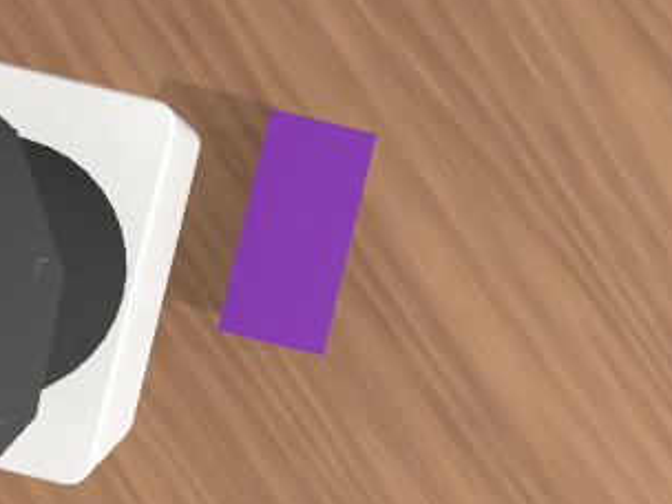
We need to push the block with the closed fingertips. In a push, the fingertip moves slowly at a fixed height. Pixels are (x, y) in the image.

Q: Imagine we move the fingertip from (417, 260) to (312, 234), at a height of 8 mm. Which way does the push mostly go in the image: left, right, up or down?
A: left

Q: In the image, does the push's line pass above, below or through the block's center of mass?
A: Through it

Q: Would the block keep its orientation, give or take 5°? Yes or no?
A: Yes
